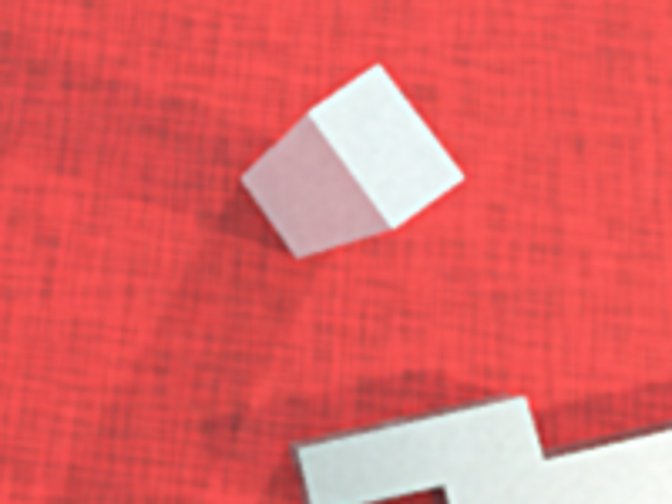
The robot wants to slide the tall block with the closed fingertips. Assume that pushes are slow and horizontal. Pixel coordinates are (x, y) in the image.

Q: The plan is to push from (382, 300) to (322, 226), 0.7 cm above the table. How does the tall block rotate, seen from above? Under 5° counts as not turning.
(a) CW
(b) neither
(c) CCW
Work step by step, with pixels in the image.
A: In the image, it goes mostly up.
The center of mass is at (330, 177). Projected to the push's height, it's at (298, 197).
The push's line passes through the center of mass.
Pushing up, through the center of mass, slides it with almost no turn.
Answer: b
